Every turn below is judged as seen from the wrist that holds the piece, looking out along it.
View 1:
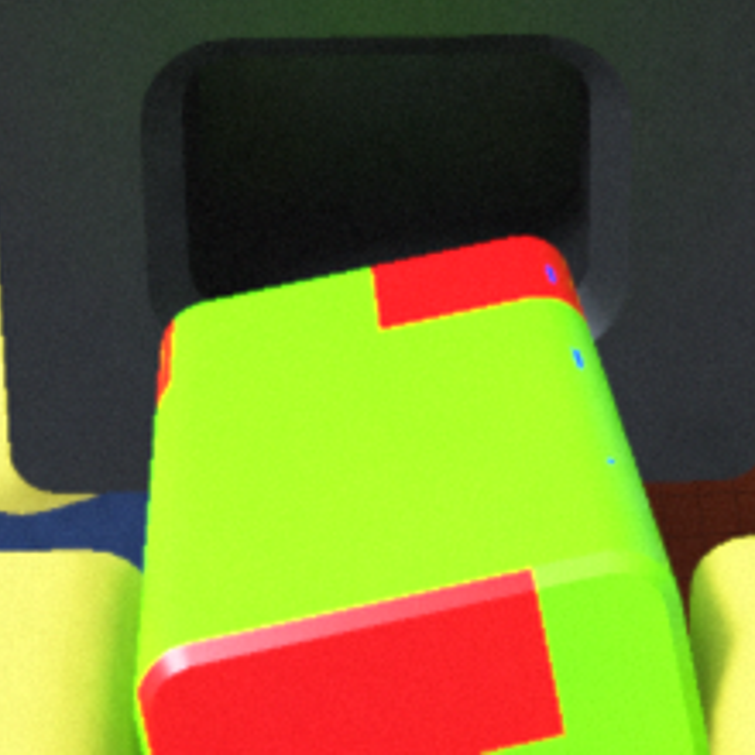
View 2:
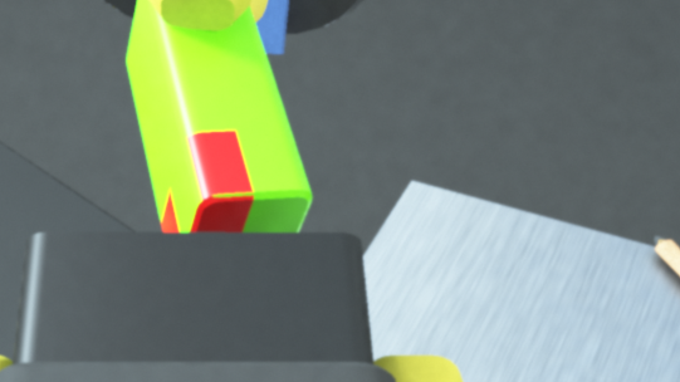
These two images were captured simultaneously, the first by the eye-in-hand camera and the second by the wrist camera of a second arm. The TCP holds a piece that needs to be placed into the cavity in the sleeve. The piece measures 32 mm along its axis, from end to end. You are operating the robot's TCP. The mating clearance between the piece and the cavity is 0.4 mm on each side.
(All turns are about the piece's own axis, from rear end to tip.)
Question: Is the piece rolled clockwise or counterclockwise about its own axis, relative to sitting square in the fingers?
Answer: Counterclockwise

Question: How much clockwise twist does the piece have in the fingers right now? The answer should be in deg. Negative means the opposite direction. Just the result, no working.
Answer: -11
